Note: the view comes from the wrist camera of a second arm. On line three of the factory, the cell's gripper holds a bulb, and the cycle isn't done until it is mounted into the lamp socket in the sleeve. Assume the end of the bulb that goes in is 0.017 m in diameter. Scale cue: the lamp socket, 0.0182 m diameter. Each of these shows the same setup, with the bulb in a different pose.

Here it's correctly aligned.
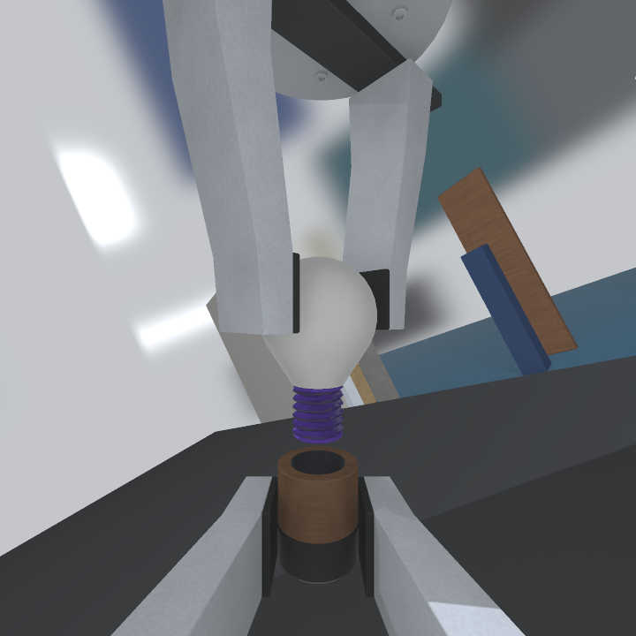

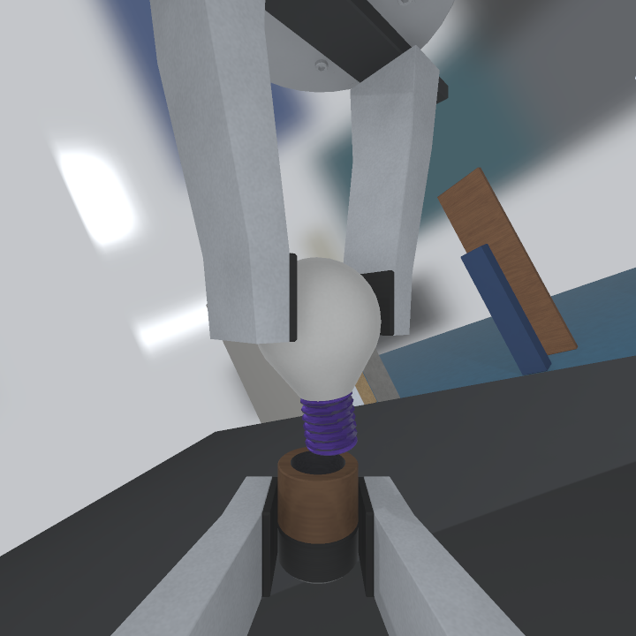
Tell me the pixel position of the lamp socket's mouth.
x=318, y=461
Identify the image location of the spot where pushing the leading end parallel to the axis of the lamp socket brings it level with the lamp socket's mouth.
x=331, y=466
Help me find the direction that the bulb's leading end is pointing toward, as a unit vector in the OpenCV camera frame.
[0.12, 0.99, 0.09]

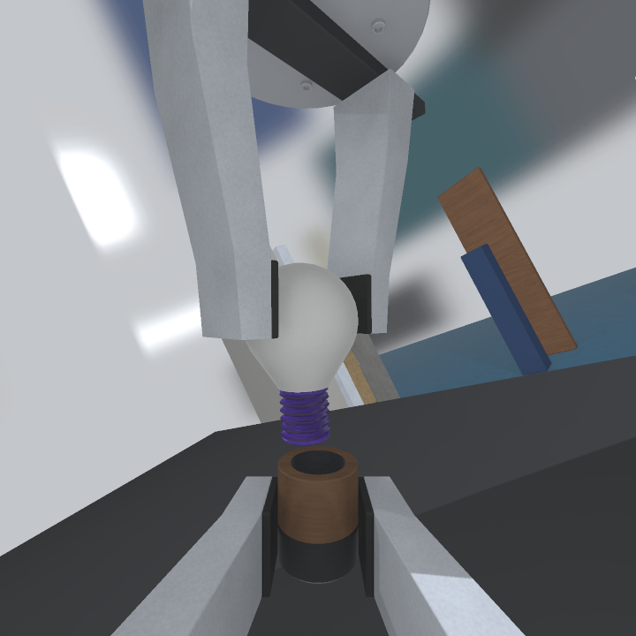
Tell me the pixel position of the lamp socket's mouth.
x=318, y=461
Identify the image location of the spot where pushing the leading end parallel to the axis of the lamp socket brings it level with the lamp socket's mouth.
x=306, y=457
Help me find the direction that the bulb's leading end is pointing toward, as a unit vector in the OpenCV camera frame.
[0.05, 1.00, 0.00]
